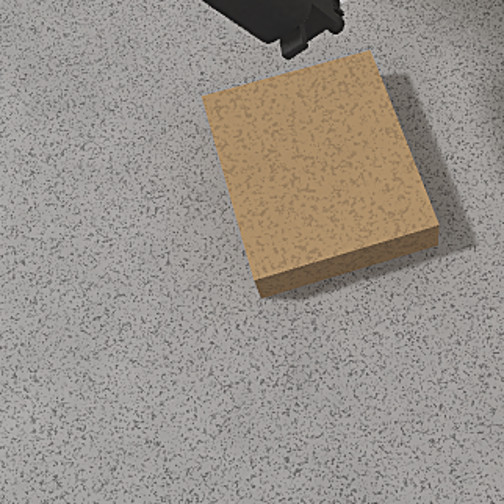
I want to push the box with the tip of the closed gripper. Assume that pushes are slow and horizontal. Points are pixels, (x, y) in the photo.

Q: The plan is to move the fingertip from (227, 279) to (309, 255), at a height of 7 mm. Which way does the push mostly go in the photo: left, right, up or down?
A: right

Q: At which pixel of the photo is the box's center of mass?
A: (317, 169)

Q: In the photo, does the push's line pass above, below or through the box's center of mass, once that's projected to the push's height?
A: Below it

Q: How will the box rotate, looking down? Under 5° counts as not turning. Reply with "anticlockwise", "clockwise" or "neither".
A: anticlockwise
